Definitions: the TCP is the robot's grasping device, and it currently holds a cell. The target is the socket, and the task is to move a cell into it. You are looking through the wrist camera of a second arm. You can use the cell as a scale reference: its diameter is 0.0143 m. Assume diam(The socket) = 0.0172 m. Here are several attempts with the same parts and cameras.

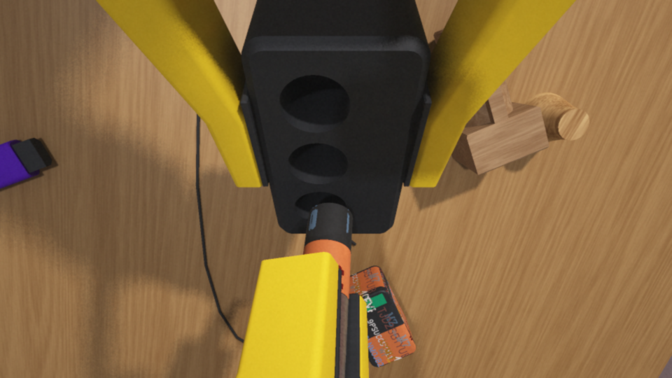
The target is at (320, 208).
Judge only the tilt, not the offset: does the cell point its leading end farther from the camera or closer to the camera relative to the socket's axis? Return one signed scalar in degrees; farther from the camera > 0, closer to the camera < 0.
3
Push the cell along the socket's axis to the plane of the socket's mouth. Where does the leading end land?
(330, 209)

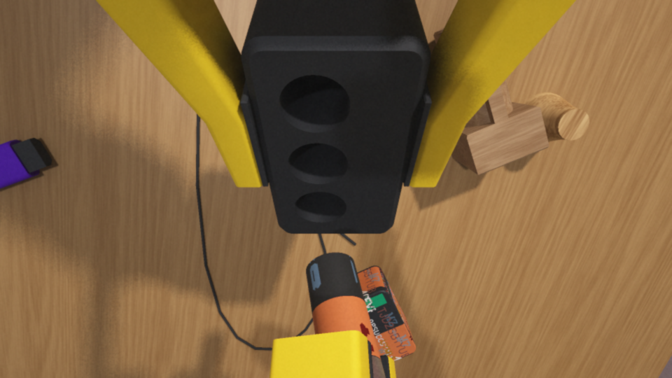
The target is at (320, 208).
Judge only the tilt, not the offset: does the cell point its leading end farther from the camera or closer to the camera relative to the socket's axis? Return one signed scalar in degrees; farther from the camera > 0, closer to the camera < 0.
8
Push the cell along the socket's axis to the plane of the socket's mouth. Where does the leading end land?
(330, 206)

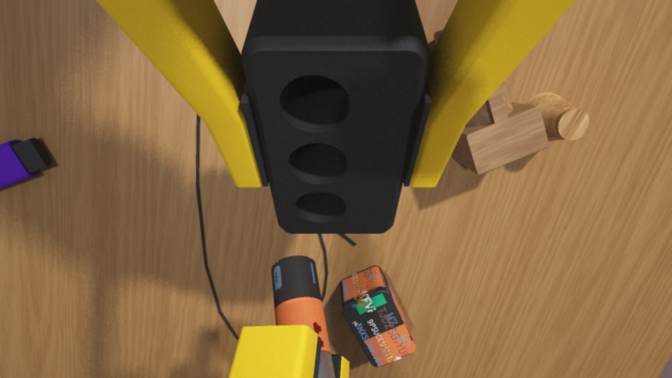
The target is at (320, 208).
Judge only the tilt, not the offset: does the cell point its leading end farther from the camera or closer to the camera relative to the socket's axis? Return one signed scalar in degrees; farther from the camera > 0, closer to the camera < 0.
2
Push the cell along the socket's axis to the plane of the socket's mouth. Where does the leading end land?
(296, 224)

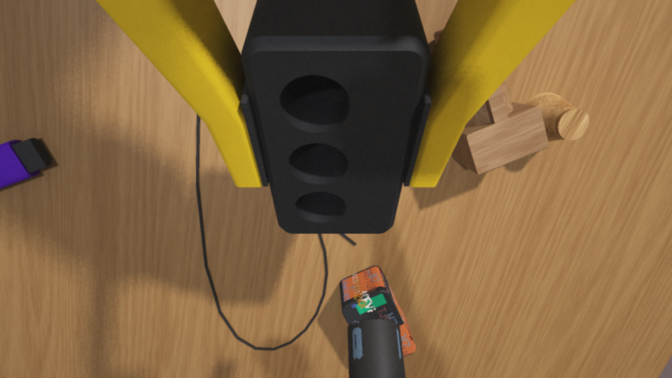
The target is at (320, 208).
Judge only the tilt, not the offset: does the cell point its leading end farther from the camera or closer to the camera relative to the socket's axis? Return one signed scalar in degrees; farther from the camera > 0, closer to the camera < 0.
-2
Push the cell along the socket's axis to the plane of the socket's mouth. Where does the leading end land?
(366, 214)

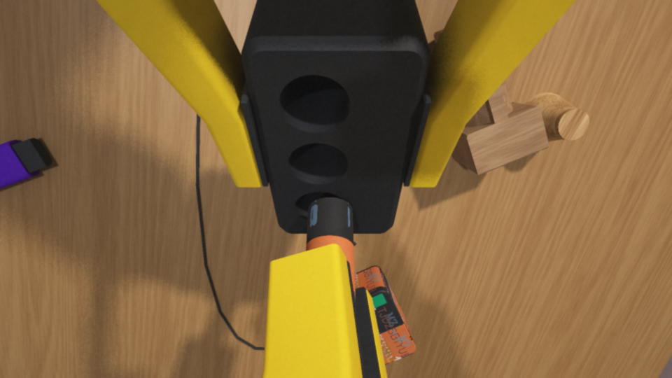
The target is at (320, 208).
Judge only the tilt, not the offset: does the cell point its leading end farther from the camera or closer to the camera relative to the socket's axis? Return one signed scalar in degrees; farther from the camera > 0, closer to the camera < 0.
0
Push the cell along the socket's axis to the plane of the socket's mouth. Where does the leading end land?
(330, 205)

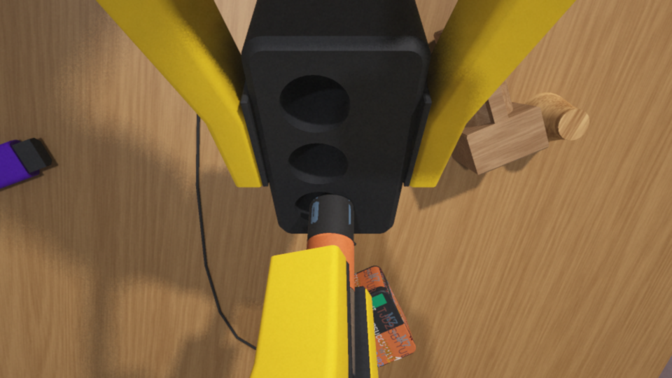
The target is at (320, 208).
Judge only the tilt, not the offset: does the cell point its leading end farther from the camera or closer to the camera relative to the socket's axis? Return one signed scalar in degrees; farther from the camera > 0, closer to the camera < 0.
-2
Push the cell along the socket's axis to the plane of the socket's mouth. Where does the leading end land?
(331, 205)

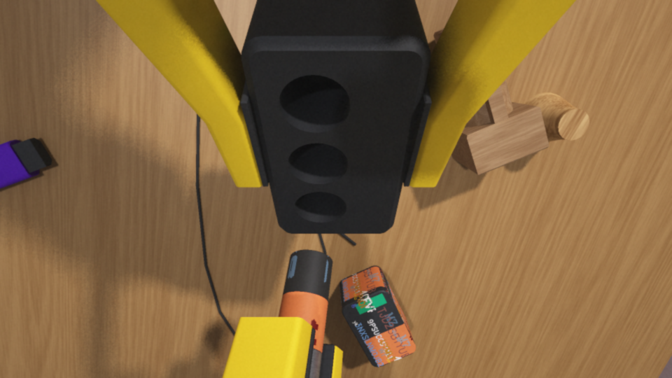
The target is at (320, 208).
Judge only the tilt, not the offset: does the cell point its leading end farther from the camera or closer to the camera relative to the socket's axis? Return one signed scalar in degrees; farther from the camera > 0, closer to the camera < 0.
-3
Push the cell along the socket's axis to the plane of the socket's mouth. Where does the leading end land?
(313, 227)

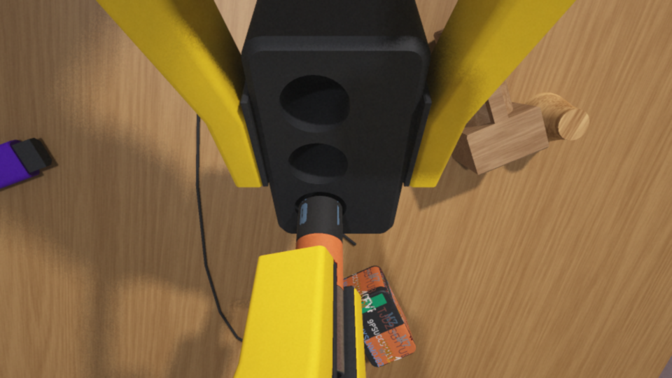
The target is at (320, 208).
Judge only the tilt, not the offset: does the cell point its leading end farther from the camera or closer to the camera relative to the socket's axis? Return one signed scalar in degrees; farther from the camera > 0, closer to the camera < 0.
0
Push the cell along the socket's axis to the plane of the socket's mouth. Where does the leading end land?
(320, 208)
